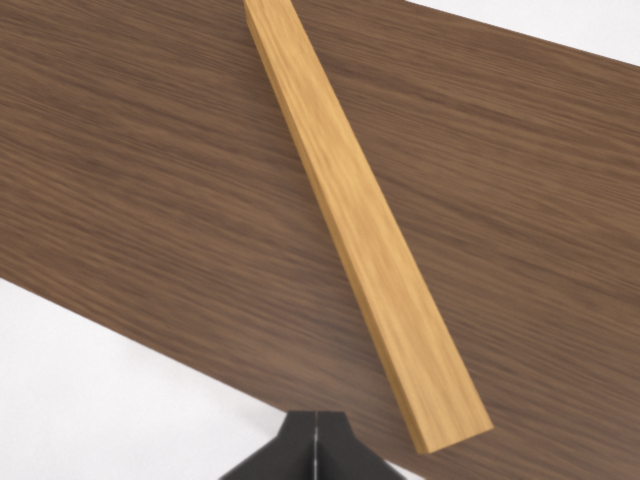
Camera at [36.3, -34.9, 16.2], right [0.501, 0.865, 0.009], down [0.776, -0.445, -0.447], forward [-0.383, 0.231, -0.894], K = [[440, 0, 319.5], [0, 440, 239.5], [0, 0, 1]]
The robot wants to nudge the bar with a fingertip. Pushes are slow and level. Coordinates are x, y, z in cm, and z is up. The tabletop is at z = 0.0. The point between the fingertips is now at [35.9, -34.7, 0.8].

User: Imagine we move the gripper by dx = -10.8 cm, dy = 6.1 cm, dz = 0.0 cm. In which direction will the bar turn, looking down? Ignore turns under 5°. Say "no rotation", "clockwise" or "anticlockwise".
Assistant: no rotation

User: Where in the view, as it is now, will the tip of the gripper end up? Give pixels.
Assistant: [314, 136]
